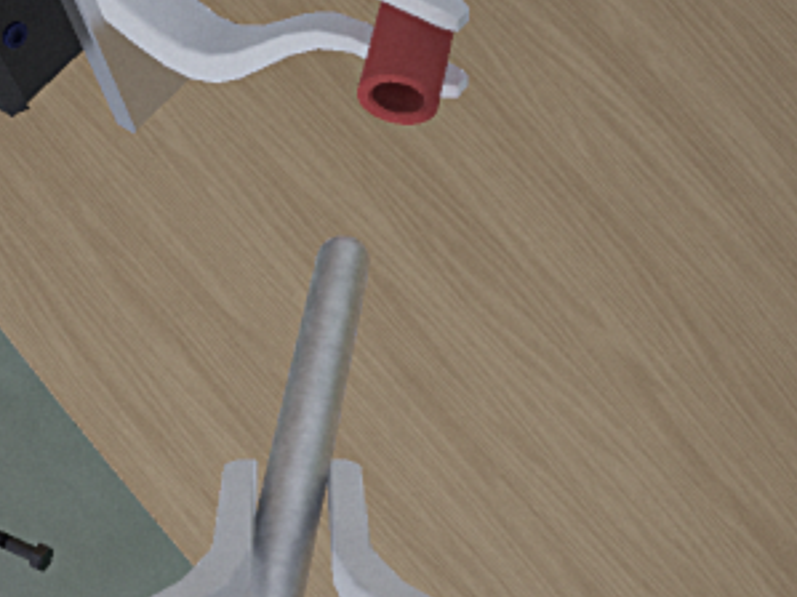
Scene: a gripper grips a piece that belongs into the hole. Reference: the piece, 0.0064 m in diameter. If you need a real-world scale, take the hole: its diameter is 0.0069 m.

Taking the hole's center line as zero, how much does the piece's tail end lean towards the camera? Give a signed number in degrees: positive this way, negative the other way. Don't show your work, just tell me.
+13
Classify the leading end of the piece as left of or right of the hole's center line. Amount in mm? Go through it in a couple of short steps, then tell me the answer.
Tip at [347, 242], hole at [397, 100]
Gap along the axis ≈ 21.7 mm
Pushed straight in, it lands at [382, 98]
Its miss has a component of 14.8 px left
Scale that way ≈ 7.78 px/mm
Offset = 14.8 / 7.78 = 1.9 mm
Answer: left, 1.9 mm
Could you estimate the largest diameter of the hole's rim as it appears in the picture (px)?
53 px
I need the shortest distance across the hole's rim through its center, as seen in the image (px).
30 px
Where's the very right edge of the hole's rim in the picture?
[423, 106]
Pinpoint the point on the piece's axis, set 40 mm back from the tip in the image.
[279, 554]
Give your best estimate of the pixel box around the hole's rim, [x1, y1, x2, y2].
[371, 84, 423, 116]
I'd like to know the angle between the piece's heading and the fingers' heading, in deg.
38°
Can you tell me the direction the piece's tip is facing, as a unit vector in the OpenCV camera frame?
[0.18, -0.85, 0.49]
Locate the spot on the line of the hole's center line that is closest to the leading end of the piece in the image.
[363, 244]
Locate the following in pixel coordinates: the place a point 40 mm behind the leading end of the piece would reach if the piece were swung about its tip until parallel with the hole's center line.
[266, 573]
